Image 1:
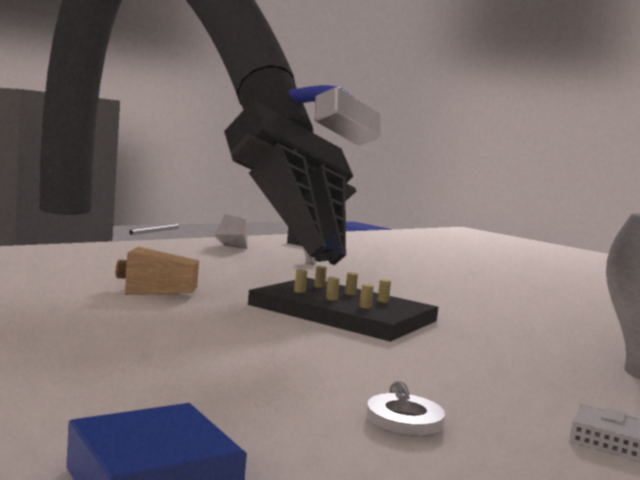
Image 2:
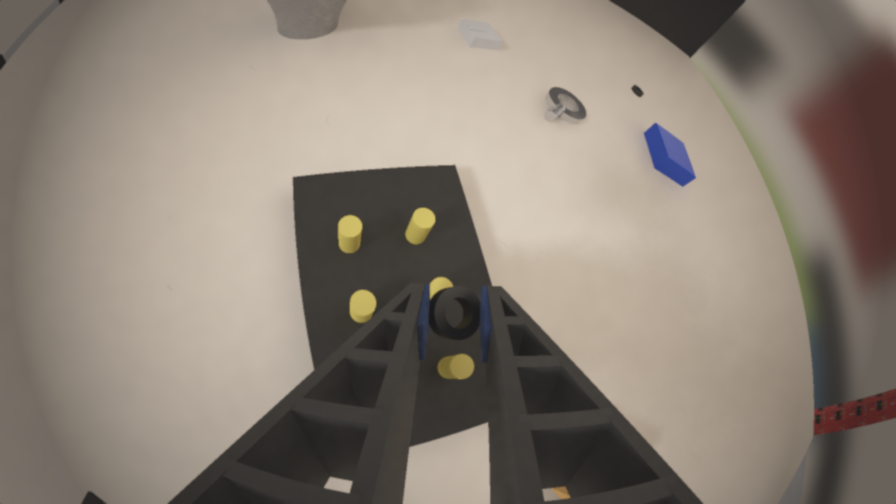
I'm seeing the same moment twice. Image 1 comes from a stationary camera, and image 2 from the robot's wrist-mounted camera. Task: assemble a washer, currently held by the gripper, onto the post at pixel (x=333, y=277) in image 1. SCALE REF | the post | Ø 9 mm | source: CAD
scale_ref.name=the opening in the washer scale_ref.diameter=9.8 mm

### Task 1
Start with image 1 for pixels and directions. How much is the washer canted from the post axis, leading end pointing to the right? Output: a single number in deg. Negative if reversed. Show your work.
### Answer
Leading end at (325, 259)
10 mm back along its center line: (323, 246)
If it were straight, that would be at (327, 246)
The difference has a component of 3.1 px to the left
At about 1.3 px/mm, that's 3.1 / 1.3 = 2.4 mm
Its back end leans asin(2.4 / 10) = 14° that way, so its leading end points to the right
=> 14
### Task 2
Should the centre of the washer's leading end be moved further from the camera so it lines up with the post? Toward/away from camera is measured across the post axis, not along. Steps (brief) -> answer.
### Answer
Image 1: leading end at (325, 259), post at (333, 277)
Image 2: leading end at (450, 313), post at (442, 288)
Let g be the gap along the axis, d the offset away from image 1's camera, and s the offset to the right in image 1
s ≈ -7.7 mm
In image 1 it looks 13.4 mm out along the axis: 0.98 g + 0.2 d = 13.4
In image 2 it looks -3.5 mm out along the axis: 0.38 g - 0.93 d = -3.5
Solving: g = 11.9 mm, d = 8.6 mm
=> no
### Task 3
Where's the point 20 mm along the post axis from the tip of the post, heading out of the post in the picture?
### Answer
(336, 251)
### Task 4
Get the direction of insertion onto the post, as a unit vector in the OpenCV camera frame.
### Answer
[-0.10, 0.98, 0.14]
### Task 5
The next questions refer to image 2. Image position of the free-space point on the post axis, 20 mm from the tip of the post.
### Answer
(459, 272)
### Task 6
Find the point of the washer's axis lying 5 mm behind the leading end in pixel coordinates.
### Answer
(457, 313)
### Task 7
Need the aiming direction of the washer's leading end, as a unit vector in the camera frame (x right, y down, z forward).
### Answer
[-0.46, 0.18, 0.87]
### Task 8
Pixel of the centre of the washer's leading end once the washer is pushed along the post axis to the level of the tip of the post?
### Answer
(440, 319)
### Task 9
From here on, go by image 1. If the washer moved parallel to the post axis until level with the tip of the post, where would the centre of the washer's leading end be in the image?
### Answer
(324, 274)
